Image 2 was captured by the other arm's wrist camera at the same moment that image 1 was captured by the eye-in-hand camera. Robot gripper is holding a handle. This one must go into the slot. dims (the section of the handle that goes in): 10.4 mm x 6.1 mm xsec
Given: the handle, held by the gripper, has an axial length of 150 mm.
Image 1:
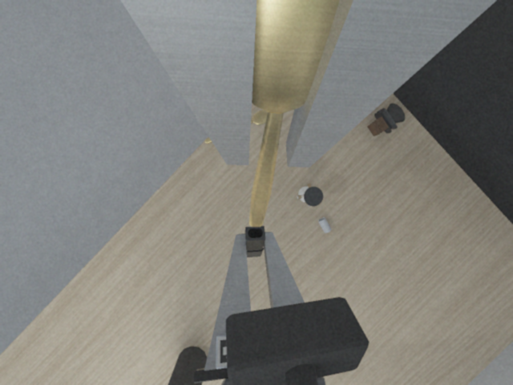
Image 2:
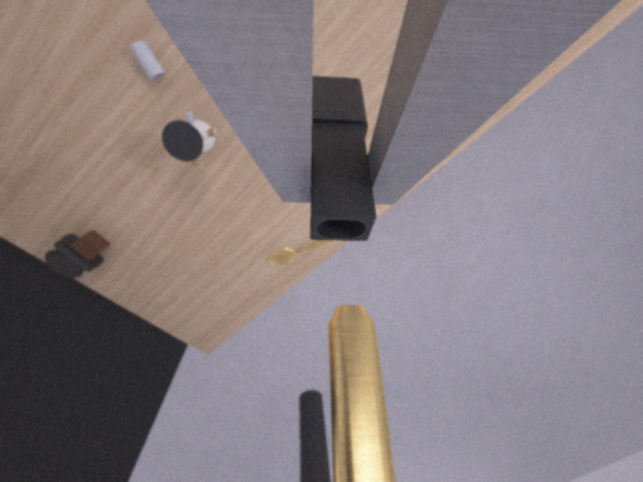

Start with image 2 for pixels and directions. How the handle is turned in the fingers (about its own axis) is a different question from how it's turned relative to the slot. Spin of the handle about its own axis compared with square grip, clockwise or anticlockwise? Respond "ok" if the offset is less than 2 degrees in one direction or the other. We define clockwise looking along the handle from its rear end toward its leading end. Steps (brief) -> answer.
Across its leading end, its midline runs from (336, 307) to (363, 308)
Square in the fingers, that would run from (336, 307) to (363, 308)
So it's rolled about 0°
Answer: ok
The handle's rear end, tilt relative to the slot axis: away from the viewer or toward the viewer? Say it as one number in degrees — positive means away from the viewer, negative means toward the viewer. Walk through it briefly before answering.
If it were straight, the handle would be seen about 73° from end-on
It's seen about 71° from end-on
Its rear end leans 73 - 71 = 2° toward the viewer, so its leading end points away from the viewer
Answer: -2
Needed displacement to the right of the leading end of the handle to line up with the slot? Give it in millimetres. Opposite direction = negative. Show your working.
Leading end at (350, 307), slot at (341, 229)
Gap along the axis ≈ 21.0 mm
Pushed straight in, it lands at (344, 229)
Its miss has a component of 3.5 px to the right
Scale that way ≈ 3.79 px/mm
Offset = 3.5 / 3.79 = 0.9 mm
Answer: -0.9
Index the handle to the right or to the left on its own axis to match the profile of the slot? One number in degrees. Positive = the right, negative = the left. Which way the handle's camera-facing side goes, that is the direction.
-5
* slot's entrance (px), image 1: (255, 233)
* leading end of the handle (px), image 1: (255, 224)
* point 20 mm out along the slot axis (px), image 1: (256, 224)
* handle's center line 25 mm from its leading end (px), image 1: (257, 212)
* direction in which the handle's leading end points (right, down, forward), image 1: [-0.06, 0.44, 0.90]
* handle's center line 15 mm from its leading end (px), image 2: (356, 383)
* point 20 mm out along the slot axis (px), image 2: (345, 303)
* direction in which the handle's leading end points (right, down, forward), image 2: [-0.02, -0.83, 0.55]
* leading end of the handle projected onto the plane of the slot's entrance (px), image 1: (254, 232)
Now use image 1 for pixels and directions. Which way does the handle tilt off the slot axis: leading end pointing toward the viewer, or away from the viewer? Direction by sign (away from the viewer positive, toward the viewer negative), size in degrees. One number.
2
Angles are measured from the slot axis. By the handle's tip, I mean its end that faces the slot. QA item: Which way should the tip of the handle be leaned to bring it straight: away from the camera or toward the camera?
The tip should be leaned 2° toward the camera.
